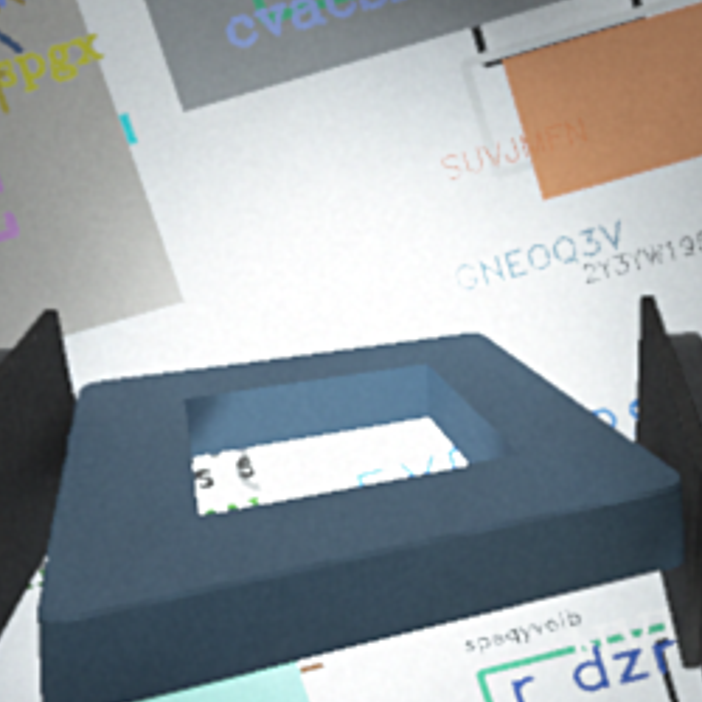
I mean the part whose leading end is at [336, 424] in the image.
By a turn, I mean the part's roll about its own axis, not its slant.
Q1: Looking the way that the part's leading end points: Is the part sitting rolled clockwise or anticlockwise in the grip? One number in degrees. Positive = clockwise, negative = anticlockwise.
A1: 21
